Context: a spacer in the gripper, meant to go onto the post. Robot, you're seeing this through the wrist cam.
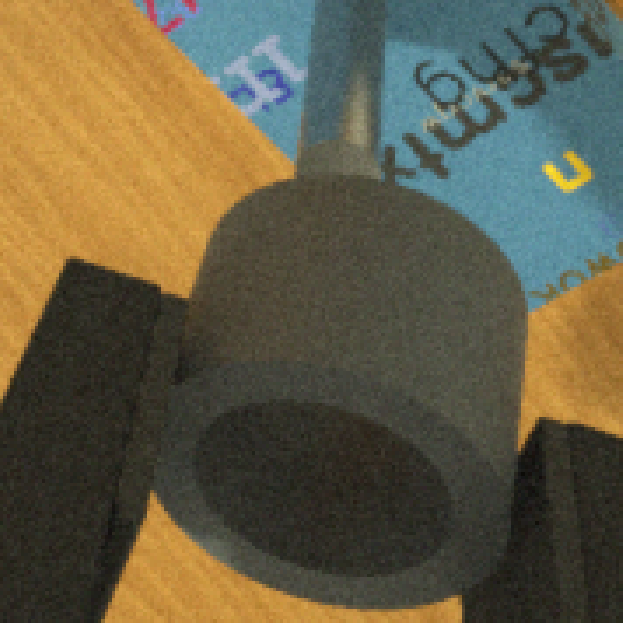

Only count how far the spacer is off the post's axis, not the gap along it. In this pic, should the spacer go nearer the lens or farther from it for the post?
Farther
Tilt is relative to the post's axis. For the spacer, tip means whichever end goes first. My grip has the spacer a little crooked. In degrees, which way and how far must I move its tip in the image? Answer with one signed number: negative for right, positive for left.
7°
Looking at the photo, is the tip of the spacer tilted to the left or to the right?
To the right.
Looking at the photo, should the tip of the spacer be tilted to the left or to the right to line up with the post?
To the left.
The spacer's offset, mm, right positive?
3 mm
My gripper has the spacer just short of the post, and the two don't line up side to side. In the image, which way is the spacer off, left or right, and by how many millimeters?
Right, 3 mm
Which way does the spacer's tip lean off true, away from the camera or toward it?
Toward
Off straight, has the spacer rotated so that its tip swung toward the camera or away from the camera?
Toward the camera
